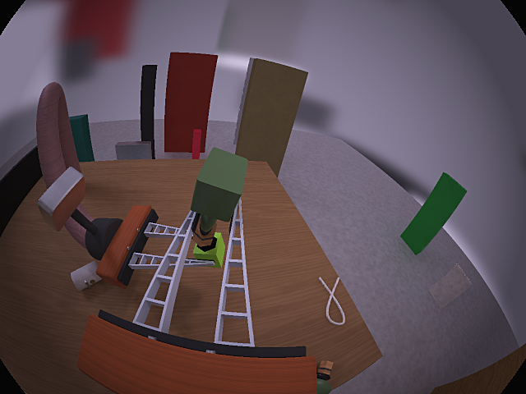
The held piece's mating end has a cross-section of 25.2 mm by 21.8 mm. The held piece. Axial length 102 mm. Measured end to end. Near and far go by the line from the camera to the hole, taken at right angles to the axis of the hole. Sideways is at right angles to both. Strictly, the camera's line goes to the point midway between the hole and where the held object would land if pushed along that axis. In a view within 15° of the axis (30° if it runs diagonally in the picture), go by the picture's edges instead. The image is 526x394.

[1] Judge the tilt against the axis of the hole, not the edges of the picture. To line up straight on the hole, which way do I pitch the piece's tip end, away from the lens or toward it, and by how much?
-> Toward the lens, 14°
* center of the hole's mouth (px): [207, 242]
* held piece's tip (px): [202, 238]
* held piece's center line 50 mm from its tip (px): [211, 210]
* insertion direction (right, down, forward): [0.03, 0.76, 0.65]
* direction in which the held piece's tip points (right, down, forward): [-0.39, 0.69, 0.61]
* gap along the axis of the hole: 8.9 mm
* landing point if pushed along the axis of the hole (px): [204, 242]
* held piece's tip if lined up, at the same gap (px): [205, 238]
